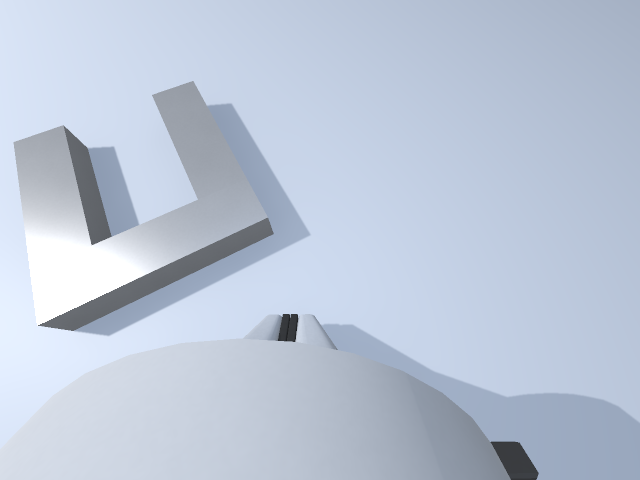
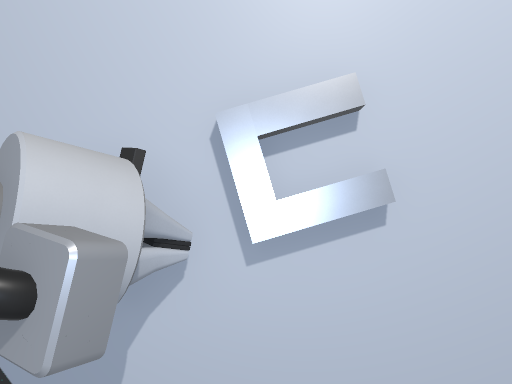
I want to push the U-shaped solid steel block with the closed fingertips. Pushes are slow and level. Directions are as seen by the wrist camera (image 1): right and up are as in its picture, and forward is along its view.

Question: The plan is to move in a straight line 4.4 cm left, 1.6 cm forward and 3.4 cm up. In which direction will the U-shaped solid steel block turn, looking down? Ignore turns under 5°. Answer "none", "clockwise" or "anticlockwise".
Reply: none

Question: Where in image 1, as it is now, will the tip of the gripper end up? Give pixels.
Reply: (186, 231)
